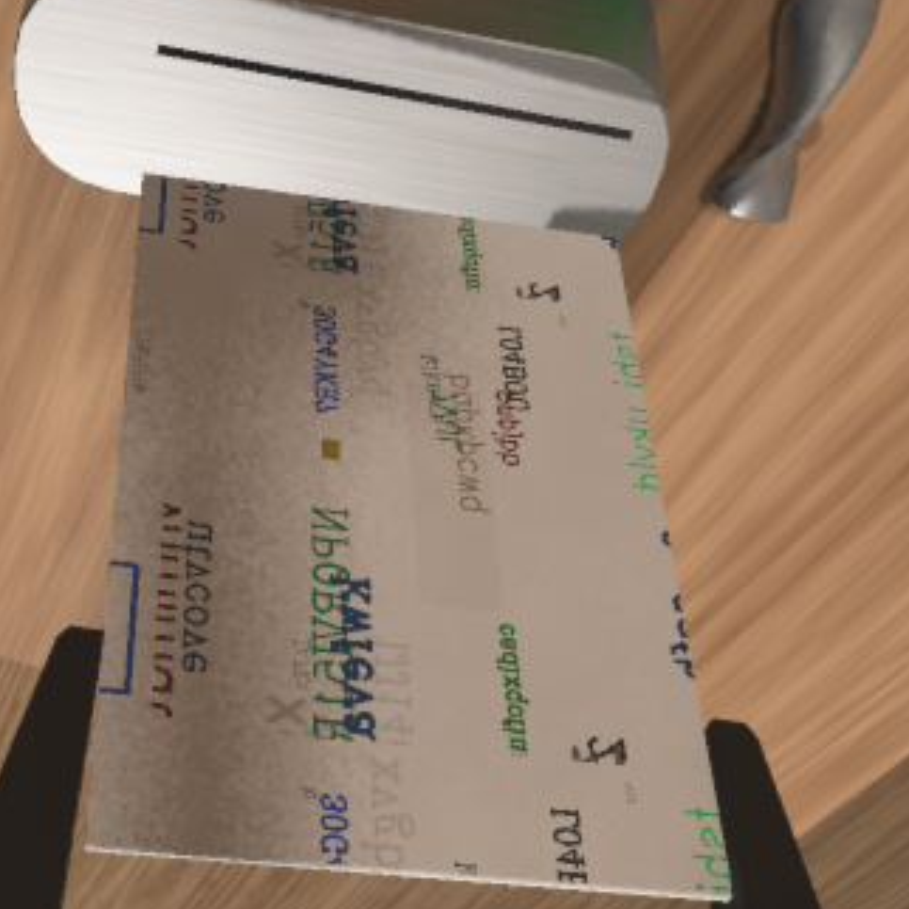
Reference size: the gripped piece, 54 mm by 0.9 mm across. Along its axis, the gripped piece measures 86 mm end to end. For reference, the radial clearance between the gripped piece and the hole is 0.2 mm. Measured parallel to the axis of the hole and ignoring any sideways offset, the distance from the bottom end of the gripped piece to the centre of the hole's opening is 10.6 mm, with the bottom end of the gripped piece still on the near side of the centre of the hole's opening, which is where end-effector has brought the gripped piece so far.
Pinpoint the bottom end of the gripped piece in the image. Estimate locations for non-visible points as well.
(383, 208)
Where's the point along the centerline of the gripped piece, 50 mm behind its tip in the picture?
(400, 543)
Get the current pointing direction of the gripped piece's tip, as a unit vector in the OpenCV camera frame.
[-0.01, -0.82, 0.57]
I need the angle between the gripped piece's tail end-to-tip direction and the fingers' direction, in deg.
3°
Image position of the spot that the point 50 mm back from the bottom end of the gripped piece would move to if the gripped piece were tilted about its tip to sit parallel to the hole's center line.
(370, 540)
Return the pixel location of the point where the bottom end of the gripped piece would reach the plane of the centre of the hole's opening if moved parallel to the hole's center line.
(385, 150)
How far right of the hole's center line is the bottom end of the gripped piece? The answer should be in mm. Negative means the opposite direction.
-1.3
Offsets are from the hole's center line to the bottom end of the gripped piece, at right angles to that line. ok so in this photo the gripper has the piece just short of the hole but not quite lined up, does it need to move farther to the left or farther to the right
farther to the right
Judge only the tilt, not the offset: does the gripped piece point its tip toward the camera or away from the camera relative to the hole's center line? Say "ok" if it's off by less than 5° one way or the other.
ok
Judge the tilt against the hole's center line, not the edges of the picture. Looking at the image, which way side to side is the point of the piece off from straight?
Left
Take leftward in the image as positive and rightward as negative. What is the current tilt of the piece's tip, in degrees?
3°
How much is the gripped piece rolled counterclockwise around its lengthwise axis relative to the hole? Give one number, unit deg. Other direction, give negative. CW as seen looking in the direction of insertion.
0
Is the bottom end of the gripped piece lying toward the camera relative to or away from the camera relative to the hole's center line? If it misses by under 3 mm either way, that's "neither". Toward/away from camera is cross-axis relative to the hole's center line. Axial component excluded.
Away
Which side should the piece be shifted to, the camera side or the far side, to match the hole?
The camera side, 7.4 mm.
